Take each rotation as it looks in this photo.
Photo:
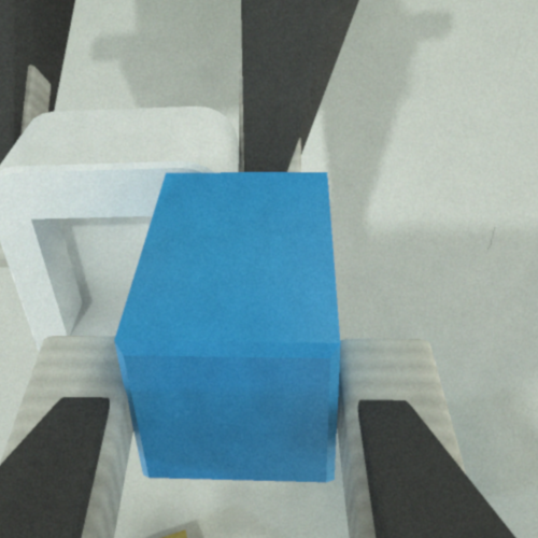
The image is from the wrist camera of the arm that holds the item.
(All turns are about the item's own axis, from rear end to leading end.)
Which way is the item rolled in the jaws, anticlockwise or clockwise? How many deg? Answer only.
3 degrees anticlockwise

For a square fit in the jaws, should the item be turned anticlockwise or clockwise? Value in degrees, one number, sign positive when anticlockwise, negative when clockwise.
-3
